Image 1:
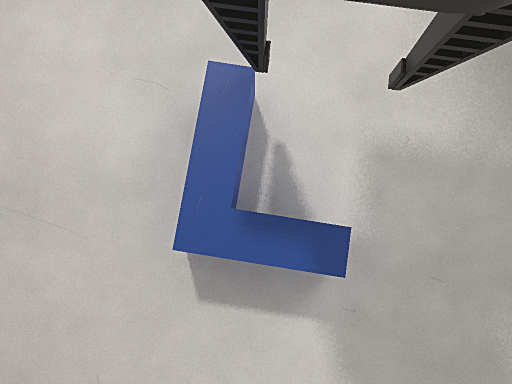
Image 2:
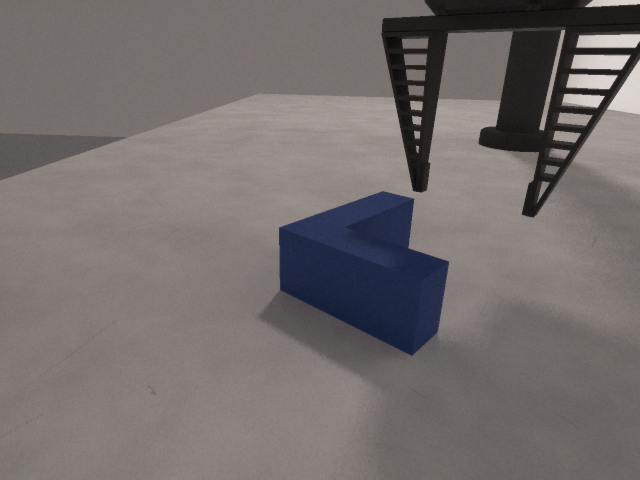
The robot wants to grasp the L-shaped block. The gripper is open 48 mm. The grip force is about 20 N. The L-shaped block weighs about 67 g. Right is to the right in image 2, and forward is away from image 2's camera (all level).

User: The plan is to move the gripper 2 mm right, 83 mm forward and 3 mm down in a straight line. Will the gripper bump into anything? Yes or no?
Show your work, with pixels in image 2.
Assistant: Path of the gripper's tip: [470, 201] to [431, 167]
Height above the table: 35 mm to 33 mm
Nothing is in the way.
Answer: No
